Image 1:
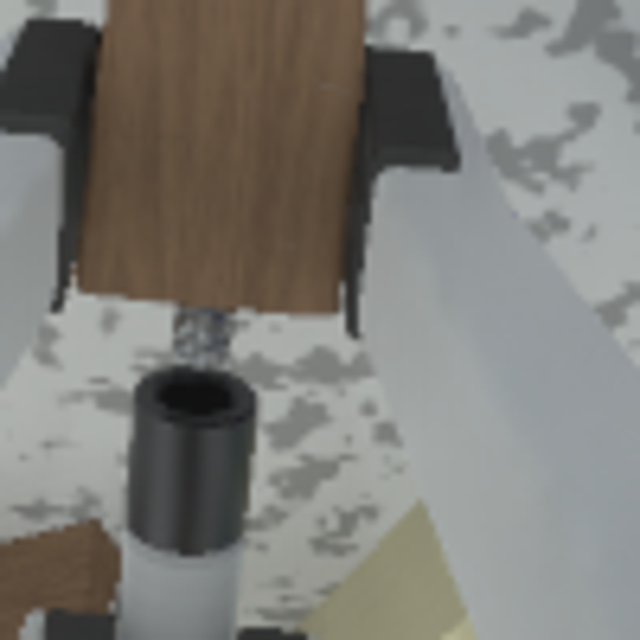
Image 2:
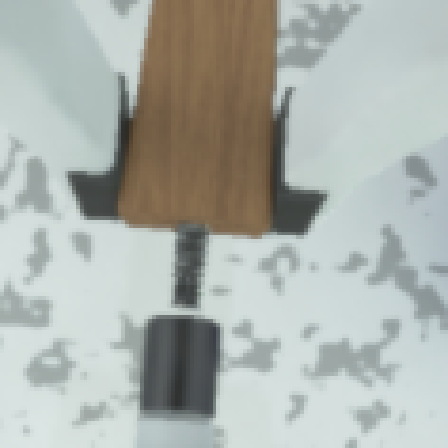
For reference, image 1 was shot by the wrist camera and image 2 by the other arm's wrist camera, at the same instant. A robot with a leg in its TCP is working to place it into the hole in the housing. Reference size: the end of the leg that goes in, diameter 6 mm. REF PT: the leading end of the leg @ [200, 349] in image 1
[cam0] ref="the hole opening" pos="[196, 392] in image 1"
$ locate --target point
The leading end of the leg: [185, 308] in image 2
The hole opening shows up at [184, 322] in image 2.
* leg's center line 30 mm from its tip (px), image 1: [228, 77]
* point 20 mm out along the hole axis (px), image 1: [214, 199]
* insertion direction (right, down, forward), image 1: [-0.09, 0.93, 0.36]
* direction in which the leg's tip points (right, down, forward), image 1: [-0.10, 0.84, 0.53]
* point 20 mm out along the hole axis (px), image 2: [194, 204]
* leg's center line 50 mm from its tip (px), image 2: [214, 16]
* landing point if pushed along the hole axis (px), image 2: [183, 326]
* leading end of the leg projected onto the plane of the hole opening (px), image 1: [198, 377]
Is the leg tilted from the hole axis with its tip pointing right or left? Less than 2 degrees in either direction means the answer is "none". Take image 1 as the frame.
none
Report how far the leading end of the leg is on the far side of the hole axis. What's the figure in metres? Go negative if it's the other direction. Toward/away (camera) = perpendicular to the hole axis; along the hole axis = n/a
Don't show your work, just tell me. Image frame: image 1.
0.0032
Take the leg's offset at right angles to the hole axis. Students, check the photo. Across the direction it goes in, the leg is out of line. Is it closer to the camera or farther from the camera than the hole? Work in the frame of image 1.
Farther
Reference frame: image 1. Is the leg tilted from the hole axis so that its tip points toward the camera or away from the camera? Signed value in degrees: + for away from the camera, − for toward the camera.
11
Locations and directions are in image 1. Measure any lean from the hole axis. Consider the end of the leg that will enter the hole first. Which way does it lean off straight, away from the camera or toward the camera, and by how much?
Away from the camera, 11°
